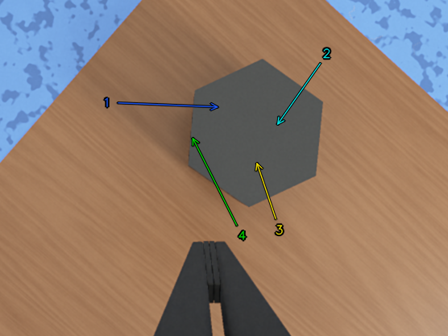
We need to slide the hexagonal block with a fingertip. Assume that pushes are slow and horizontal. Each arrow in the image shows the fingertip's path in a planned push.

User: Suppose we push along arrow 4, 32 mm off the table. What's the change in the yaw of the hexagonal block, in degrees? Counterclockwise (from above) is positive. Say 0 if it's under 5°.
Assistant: -21
